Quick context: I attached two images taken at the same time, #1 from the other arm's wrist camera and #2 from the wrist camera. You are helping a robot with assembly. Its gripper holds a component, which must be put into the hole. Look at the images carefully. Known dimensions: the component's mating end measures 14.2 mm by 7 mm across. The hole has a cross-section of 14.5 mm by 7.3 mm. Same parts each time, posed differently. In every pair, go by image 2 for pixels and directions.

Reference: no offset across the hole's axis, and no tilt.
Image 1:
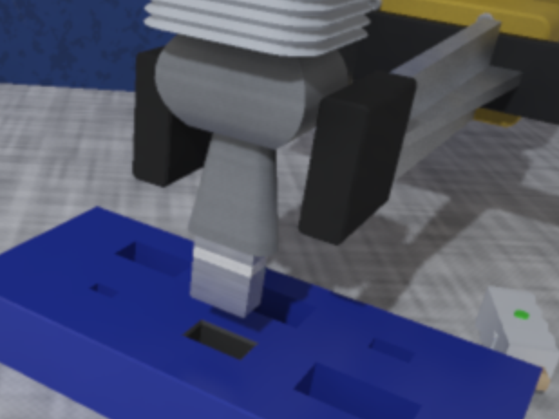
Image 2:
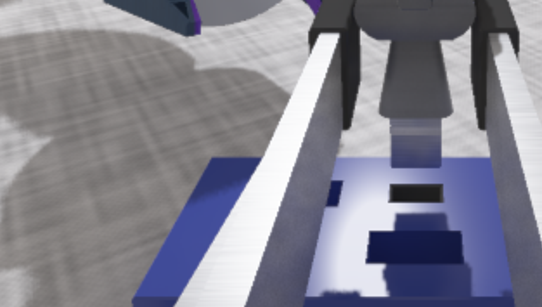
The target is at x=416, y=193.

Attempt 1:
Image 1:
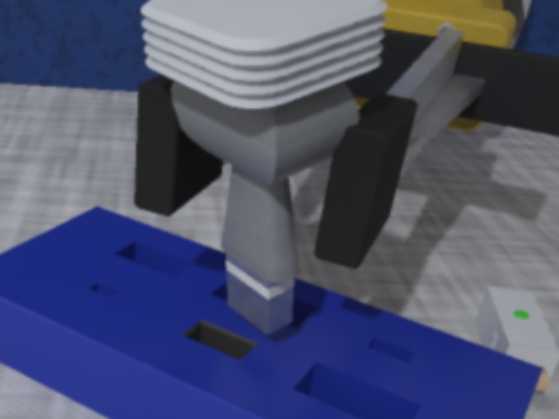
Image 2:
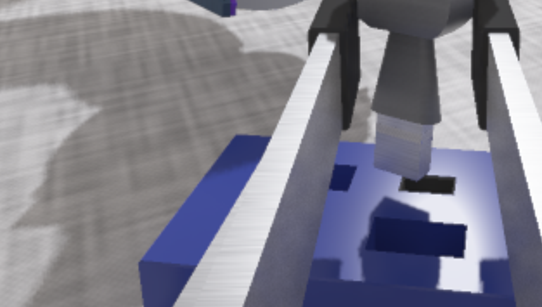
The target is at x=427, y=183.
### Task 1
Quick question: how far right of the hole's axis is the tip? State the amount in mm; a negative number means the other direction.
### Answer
-7.4

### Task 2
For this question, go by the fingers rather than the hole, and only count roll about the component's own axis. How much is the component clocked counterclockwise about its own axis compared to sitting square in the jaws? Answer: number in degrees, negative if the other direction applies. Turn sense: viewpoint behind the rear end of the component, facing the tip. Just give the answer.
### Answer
-27.9

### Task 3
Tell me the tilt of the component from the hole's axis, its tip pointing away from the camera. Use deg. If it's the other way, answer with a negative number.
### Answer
-9.1

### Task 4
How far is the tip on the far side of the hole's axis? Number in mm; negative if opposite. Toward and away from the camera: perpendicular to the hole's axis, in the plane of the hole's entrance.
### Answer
-3.9
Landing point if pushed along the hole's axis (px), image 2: x=401, y=192

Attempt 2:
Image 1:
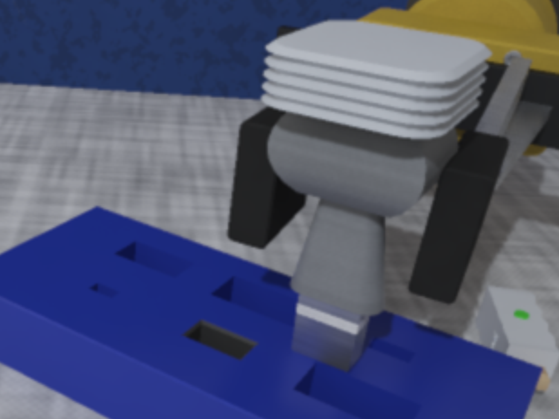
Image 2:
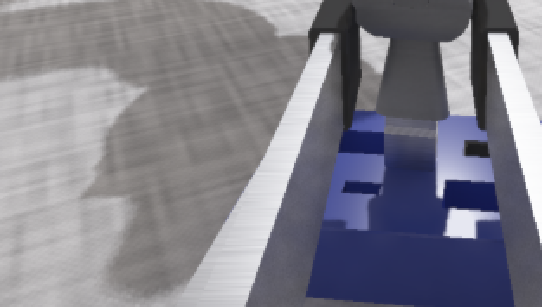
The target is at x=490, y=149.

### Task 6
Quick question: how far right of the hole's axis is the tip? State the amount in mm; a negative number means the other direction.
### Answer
-23.0

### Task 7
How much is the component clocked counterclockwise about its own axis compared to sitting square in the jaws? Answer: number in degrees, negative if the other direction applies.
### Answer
-7.3

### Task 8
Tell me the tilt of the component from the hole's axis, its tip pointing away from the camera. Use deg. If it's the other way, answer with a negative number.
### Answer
-1.4

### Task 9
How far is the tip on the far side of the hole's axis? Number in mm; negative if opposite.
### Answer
-8.3
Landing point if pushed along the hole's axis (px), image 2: x=411, y=164

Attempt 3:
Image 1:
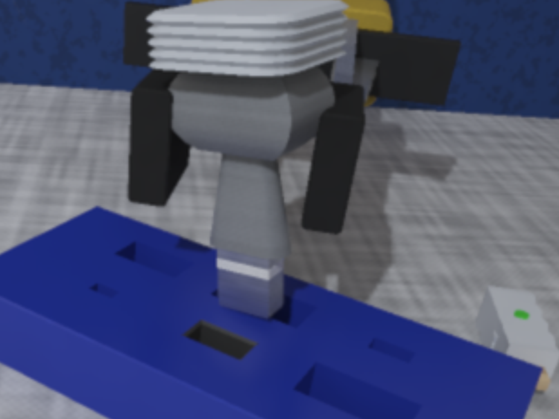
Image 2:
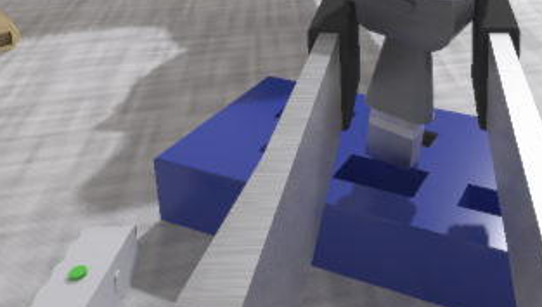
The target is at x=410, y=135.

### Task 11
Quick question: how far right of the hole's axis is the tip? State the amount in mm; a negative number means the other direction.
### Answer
-5.7

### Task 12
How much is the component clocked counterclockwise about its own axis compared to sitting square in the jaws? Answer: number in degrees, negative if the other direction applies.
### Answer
-24.2

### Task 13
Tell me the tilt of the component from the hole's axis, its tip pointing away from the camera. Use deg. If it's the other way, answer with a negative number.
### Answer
+3.5

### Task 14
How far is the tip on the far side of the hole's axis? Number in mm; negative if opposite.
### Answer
-13.8
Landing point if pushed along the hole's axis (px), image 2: x=392, y=161

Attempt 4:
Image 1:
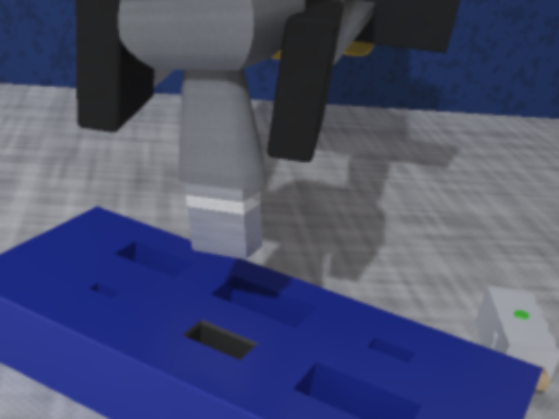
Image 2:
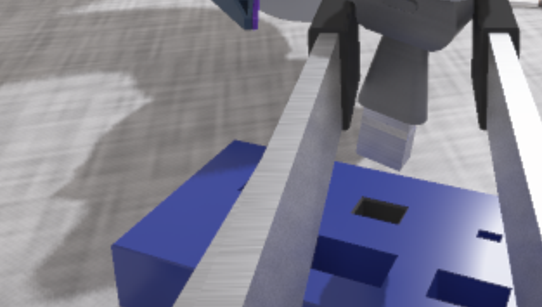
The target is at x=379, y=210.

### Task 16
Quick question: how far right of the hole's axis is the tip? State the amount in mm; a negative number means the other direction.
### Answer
+1.1

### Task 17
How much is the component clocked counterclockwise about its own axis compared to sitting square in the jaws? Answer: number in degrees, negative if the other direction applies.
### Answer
-21.1

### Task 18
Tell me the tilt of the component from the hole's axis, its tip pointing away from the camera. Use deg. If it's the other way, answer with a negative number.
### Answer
+3.1

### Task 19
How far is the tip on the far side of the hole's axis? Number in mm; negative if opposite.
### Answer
-4.7
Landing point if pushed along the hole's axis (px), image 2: x=383, y=220

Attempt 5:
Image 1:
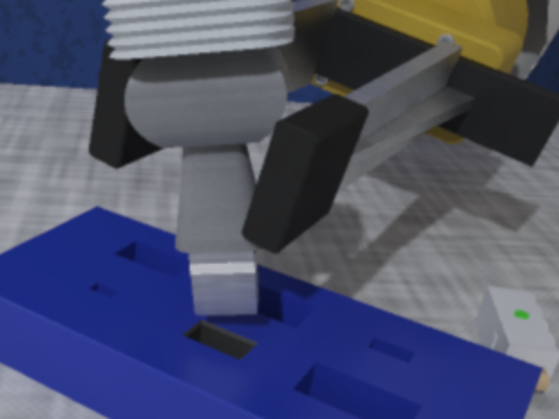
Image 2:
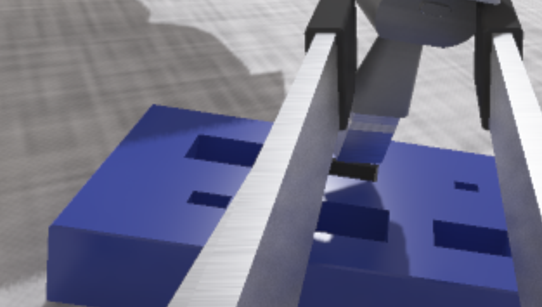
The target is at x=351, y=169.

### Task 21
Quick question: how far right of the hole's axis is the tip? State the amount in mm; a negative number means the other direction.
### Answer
+0.6

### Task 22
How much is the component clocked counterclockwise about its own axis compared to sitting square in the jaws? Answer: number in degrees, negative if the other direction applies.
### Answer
+24.9

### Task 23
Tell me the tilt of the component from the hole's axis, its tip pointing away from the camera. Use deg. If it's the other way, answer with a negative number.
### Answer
-0.5

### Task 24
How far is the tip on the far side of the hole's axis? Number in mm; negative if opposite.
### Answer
-3.1
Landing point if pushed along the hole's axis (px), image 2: x=352, y=176
